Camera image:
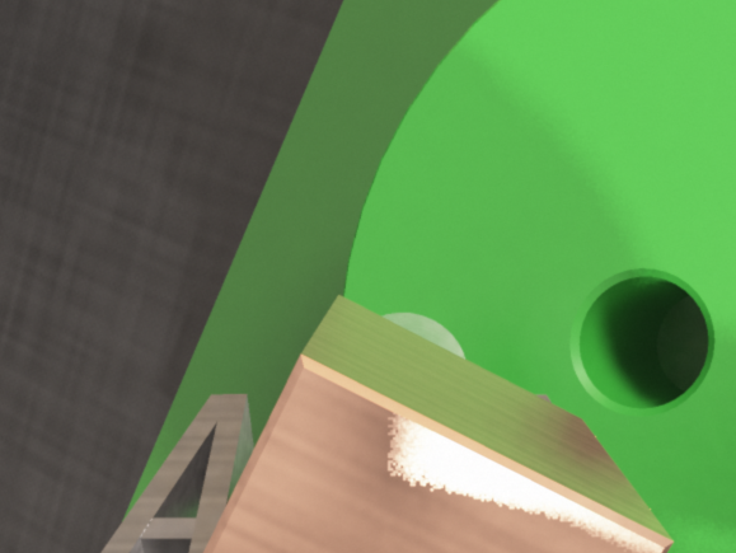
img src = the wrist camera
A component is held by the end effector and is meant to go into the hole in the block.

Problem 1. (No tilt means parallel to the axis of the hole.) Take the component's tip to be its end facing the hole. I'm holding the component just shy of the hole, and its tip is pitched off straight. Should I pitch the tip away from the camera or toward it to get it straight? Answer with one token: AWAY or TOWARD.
TOWARD
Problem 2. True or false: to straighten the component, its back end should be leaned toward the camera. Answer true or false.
false
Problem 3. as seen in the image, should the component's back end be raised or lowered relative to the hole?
it should be raised.
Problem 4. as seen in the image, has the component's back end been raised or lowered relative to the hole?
it's been lowered.
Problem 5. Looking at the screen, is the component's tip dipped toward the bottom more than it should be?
No
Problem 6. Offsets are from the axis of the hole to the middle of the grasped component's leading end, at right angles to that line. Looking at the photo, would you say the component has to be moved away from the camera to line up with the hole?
No
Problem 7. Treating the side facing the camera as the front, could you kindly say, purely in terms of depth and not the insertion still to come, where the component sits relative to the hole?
Behind it
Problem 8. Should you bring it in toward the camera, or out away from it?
In toward the camera
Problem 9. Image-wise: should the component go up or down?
Up
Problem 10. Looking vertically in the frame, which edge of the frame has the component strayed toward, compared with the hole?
The bottom edge
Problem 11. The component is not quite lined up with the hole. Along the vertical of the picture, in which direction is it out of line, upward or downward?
Downward
